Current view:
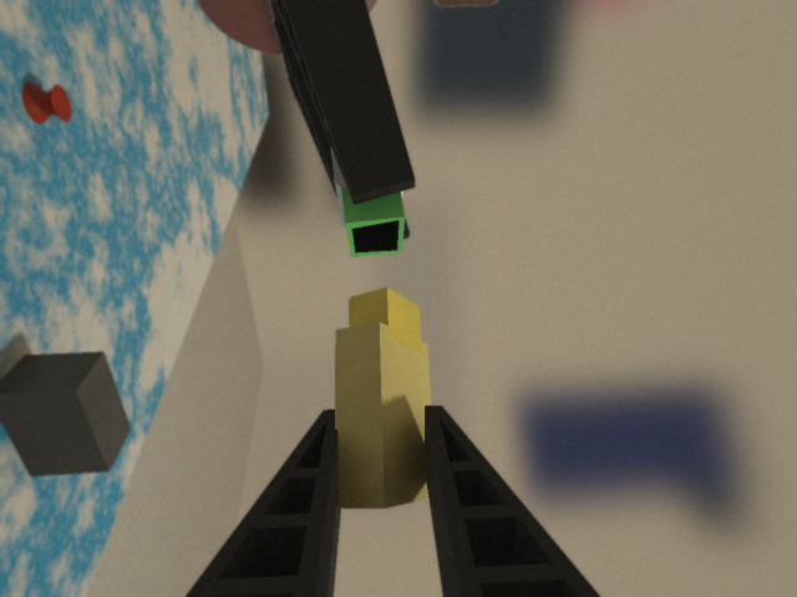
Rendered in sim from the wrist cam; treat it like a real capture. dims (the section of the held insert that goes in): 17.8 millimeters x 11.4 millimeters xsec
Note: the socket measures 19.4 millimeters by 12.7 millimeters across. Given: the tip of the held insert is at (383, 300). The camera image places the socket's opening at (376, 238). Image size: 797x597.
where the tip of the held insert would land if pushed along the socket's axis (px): (373, 224)
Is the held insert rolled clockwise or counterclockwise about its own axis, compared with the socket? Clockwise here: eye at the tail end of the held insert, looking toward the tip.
counterclockwise
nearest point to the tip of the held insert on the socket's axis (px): (385, 310)
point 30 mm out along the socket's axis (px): (390, 342)
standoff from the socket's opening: 2.13 cm
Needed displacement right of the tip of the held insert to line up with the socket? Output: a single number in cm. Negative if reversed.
0.02
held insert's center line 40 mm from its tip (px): (388, 470)
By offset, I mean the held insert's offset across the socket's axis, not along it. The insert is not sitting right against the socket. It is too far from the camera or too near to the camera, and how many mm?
Too near to the camera, by 8.6 mm.
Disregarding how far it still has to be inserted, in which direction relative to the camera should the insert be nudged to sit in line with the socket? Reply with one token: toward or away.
away
